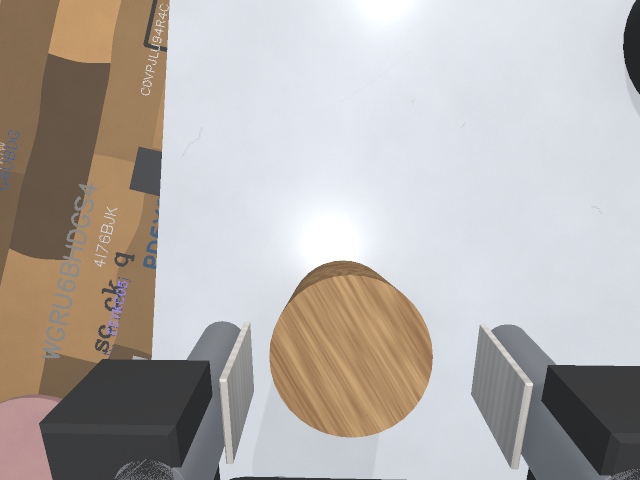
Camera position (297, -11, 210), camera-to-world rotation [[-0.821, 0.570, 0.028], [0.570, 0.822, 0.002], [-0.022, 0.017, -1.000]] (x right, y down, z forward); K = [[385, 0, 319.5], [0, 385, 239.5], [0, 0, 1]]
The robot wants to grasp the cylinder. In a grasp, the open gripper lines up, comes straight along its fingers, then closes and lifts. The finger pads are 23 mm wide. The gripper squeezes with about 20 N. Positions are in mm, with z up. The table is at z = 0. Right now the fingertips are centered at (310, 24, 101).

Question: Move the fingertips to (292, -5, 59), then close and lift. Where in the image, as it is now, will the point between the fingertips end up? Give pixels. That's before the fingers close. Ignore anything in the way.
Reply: (349, 237)

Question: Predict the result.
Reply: A finger catches its edge, and pushes it aside.

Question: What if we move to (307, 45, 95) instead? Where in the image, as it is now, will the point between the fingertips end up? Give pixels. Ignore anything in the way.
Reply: (408, 404)

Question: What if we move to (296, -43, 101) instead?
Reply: (268, 135)

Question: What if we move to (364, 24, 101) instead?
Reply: (208, 463)

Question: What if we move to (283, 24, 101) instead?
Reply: (439, 306)
